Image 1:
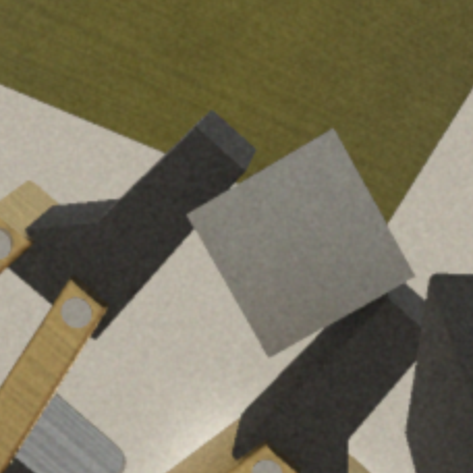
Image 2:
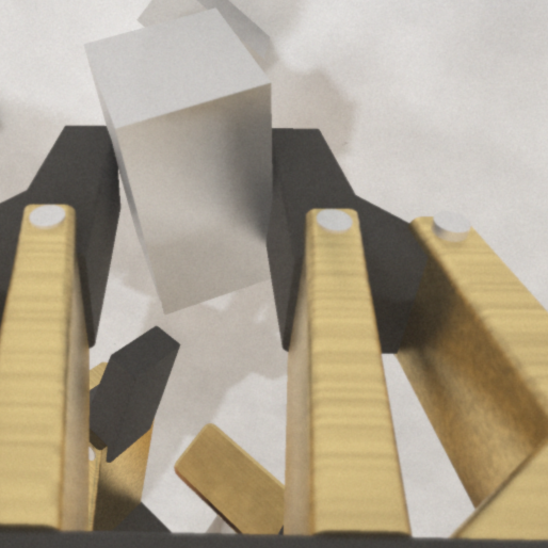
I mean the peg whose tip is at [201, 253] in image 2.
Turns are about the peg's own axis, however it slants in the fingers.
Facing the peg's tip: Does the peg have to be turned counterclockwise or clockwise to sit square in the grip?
counterclockwise

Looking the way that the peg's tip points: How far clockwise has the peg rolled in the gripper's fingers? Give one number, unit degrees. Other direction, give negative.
-18.9

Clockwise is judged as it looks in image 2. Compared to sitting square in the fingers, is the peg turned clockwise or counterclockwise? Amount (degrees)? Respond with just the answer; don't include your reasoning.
counterclockwise, 18.9°

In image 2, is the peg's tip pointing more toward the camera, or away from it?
away
